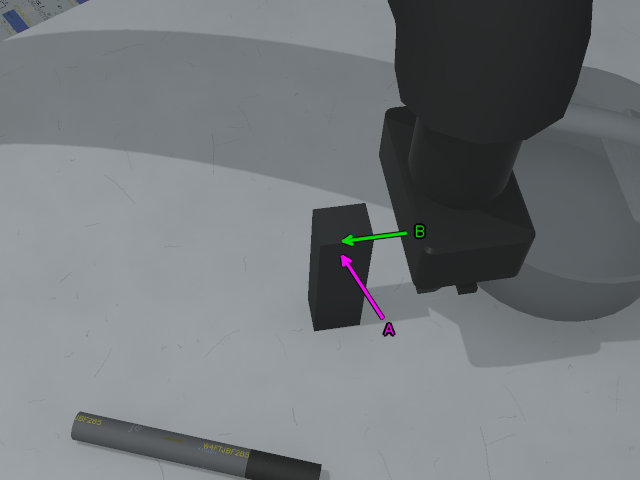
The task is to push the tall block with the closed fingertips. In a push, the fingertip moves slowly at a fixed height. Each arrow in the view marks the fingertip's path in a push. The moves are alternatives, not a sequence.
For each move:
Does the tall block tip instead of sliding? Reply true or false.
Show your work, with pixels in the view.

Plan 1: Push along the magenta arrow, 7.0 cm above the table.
Center of mass: [338, 271]
Path: [382, 317] to [342, 256]
The push is 7.0 cm up, and the edge of the base is 1.3 cm past the center of mass.
Tipping takes table friction over about 0.2, and most tables have more.
Answer: true

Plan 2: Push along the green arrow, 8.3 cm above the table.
Center of mass: [338, 271]
Path: [405, 233] to [343, 241]
The push is 8.3 cm up, and the edge of the base is 1.4 cm past the center of mass.
Tipping takes table friction over about 0.2, and most tables have more.
Answer: true
